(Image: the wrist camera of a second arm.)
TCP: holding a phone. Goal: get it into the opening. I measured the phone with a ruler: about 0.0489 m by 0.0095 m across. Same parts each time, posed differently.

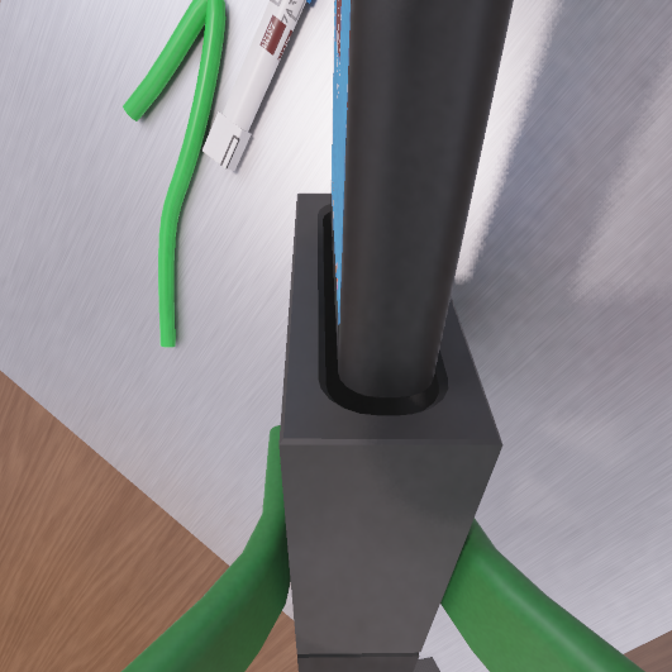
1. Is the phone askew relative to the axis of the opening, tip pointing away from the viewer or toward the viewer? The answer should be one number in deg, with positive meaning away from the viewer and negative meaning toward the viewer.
-1
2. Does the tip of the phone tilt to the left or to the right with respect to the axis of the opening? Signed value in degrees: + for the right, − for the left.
0
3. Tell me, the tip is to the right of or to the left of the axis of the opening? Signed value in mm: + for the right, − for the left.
0
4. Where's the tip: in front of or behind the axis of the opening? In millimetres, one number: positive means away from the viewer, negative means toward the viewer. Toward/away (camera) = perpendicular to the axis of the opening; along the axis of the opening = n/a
-1
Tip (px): (370, 279)
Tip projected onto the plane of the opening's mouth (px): (370, 282)

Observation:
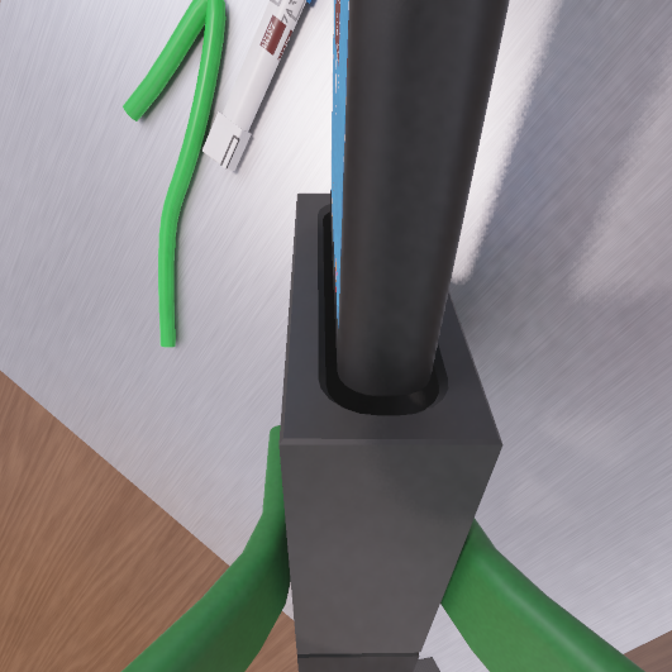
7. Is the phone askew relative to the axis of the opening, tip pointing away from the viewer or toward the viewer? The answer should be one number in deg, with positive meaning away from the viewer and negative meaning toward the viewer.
0
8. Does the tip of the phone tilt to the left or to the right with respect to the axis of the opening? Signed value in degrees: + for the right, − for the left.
0
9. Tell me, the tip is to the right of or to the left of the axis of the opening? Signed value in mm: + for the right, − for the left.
0
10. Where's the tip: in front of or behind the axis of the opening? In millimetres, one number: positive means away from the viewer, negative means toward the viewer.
0
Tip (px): (369, 278)
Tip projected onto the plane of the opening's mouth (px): (369, 279)

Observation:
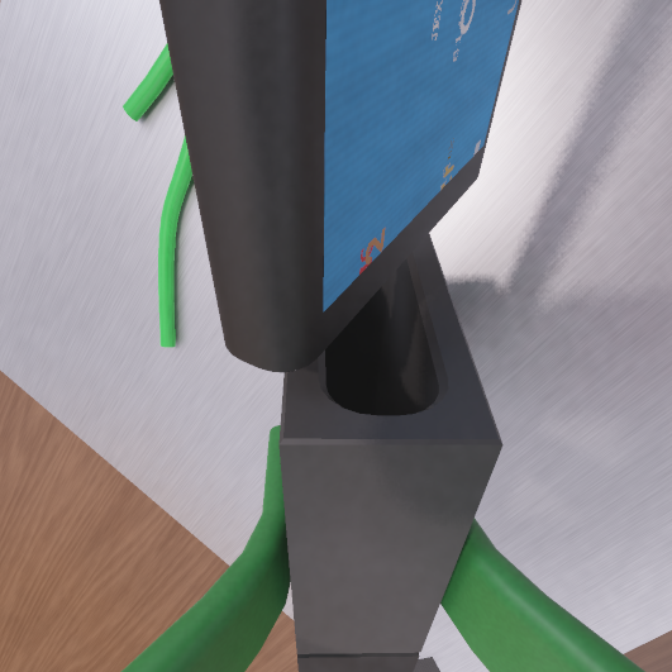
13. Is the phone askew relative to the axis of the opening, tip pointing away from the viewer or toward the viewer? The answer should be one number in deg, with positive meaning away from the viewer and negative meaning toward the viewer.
+6
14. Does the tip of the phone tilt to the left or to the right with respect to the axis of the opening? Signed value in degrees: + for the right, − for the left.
-1
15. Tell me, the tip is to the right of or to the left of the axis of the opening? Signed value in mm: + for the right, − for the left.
0
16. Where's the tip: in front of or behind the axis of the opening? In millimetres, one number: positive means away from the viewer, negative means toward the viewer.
-4
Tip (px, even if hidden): (374, 244)
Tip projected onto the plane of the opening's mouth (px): (369, 295)

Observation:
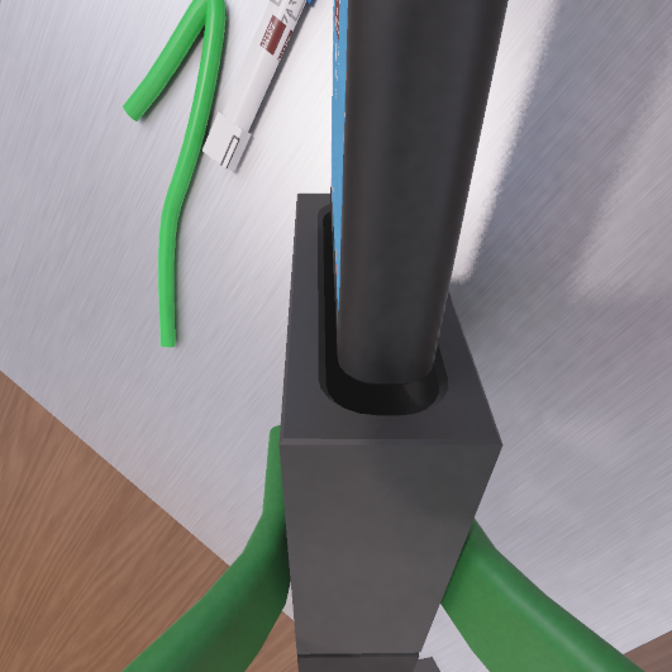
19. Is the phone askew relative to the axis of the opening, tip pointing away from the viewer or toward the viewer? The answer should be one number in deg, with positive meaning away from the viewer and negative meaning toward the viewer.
0
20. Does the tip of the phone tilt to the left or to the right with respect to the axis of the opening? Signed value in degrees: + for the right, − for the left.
0
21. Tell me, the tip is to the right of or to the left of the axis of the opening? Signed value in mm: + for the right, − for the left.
0
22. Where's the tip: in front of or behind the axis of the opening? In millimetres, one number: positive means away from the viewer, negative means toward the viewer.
0
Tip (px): (370, 267)
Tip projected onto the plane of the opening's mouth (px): (369, 279)

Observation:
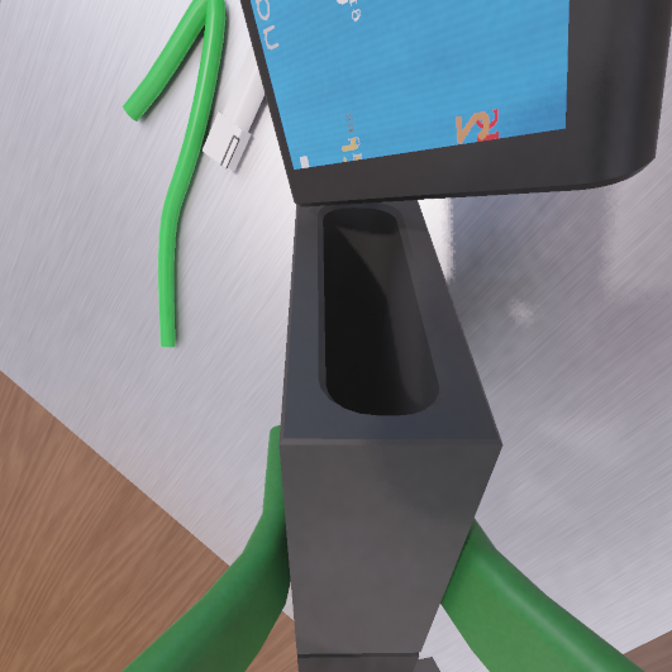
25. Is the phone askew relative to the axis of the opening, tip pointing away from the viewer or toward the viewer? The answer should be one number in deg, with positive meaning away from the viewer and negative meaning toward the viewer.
-9
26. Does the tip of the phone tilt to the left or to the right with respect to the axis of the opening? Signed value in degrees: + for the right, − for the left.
+17
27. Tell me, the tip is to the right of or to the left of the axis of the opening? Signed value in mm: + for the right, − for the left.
+6
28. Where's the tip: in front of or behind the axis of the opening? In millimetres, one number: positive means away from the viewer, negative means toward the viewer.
+5
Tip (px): (429, 189)
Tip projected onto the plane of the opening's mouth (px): (418, 265)

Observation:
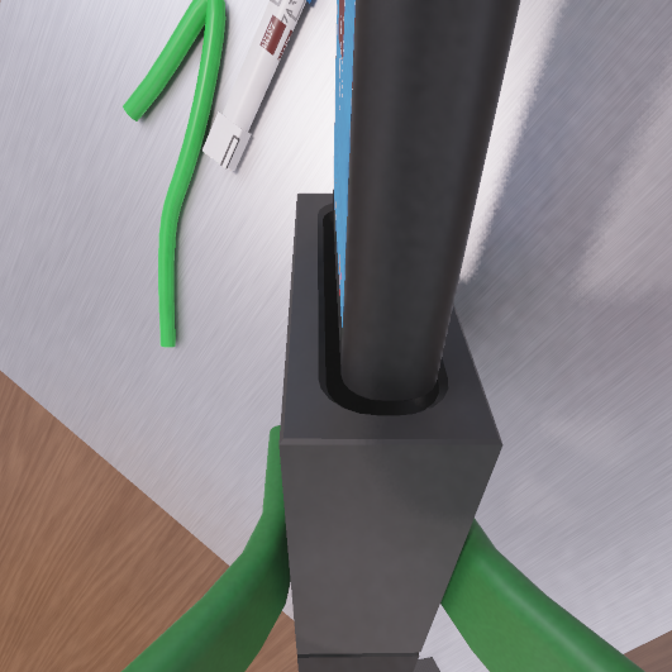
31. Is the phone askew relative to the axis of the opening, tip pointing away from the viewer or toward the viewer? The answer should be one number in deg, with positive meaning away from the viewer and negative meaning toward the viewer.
0
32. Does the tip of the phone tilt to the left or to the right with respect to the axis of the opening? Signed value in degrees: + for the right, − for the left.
0
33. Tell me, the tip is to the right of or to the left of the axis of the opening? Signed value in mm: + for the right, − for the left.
0
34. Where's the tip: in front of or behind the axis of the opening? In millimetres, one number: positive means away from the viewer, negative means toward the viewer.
-1
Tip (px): (372, 279)
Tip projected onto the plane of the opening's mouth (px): (372, 283)

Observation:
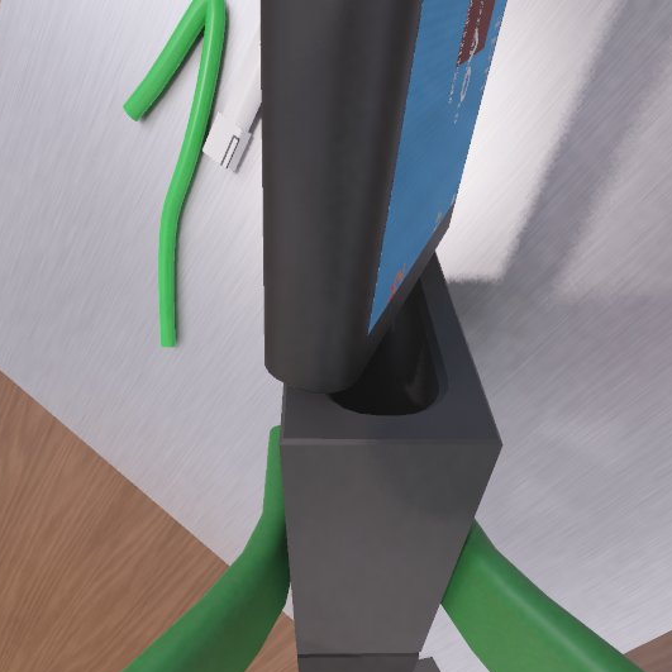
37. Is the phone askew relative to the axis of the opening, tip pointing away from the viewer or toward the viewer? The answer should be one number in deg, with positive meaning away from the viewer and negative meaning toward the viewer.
-1
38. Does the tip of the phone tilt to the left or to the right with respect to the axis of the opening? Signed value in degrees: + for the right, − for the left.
-4
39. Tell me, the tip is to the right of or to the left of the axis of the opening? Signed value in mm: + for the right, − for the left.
+1
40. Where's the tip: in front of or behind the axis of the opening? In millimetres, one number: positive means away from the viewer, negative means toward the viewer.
-3
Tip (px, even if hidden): (376, 281)
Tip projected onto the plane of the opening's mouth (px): (375, 290)

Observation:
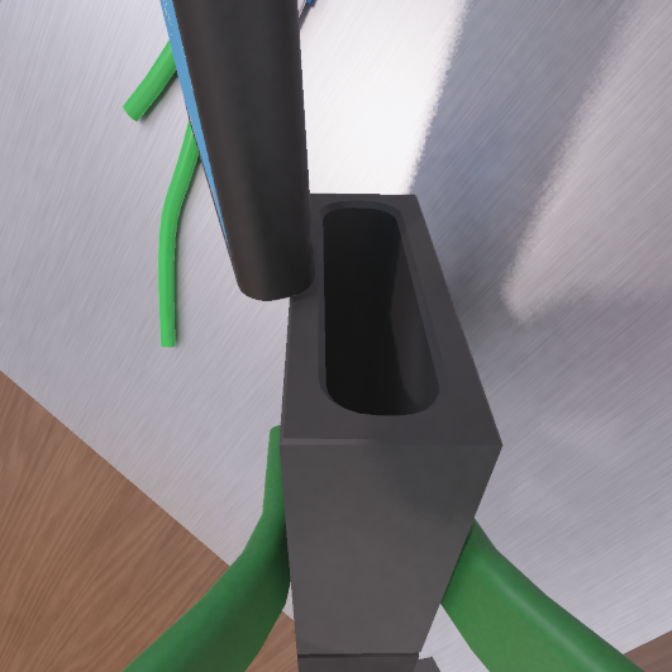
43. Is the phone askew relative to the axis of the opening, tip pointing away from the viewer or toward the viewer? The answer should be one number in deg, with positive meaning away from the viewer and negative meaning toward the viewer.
+11
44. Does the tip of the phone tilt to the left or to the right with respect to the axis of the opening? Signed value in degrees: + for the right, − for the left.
+3
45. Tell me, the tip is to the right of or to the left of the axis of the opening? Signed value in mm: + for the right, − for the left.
-17
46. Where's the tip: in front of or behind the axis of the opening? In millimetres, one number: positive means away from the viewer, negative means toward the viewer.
+16
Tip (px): (244, 190)
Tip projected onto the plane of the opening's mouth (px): (247, 226)
